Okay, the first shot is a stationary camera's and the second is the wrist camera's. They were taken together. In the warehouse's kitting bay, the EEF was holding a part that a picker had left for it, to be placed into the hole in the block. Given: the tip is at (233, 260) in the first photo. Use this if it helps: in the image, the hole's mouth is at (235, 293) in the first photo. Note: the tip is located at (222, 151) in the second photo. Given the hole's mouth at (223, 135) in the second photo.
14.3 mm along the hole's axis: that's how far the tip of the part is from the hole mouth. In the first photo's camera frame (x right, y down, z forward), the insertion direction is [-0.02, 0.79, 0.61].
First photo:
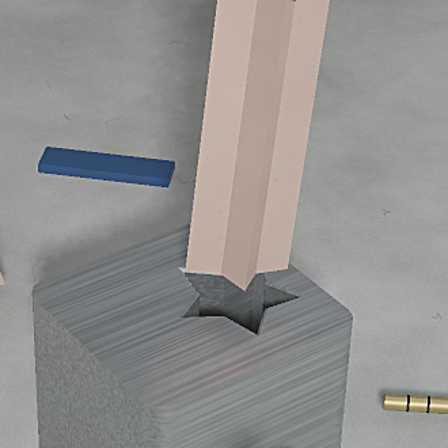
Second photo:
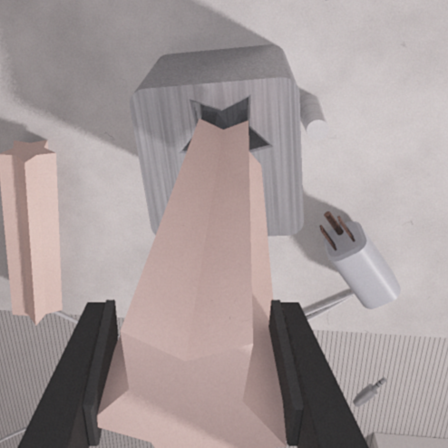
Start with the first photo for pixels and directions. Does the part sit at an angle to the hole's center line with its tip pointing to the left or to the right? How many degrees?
left, 4.5°
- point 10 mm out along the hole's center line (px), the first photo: (236, 269)
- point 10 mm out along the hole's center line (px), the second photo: (222, 144)
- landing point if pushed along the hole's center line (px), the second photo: (223, 138)
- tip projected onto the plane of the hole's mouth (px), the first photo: (231, 295)
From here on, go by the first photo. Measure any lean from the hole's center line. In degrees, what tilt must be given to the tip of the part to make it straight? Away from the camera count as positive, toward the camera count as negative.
+3.5°
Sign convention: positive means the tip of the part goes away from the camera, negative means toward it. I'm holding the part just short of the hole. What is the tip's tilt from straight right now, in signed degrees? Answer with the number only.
-3.5
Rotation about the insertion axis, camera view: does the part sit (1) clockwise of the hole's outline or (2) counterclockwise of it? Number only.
1
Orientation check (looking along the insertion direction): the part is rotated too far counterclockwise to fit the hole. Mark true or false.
False
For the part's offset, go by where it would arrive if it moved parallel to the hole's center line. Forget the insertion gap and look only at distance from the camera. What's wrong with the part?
Too close to the camera.
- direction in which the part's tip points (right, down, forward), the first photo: [-0.10, 0.82, 0.56]
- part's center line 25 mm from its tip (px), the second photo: (219, 172)
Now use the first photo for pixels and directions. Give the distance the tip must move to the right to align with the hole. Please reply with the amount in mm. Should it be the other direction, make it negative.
1.2
